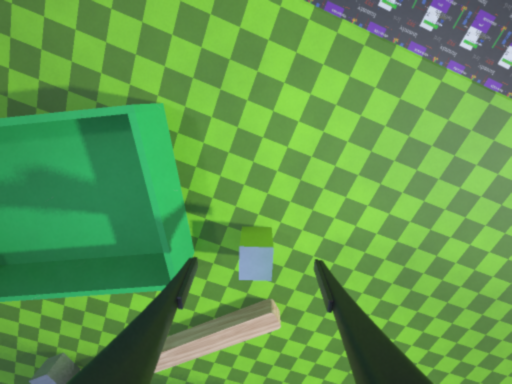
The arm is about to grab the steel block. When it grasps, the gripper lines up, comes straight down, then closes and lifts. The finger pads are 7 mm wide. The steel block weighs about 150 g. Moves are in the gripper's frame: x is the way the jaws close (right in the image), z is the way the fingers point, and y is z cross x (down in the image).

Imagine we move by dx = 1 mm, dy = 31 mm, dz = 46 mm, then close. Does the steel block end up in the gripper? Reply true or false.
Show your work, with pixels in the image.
Open fingertips: [215, 259] and [300, 260]
Their height above the table: 8 mm
Way in: clear.
The fingers overlap it by 22 mm from their tips.
Width at the pads: 22 mm
Once gripped, the pads press on it head-on.
Weight: about 150 g
Center of mass: [256, 252], 13 mm horizontally from the middle of where it's gripped
The pads can hold that.
Answer: true

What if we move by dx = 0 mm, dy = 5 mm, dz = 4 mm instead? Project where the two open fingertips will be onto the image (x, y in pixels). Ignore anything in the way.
[199, 264] and [311, 266]

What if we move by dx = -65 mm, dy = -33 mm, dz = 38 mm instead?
[113, 185] and [212, 187]
